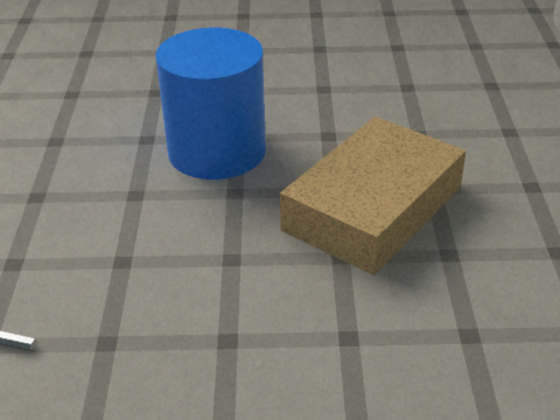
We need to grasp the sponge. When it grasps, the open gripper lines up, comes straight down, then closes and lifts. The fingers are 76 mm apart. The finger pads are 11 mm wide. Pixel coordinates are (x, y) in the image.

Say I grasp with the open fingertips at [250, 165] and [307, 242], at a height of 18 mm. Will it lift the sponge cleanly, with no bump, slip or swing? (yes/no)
no
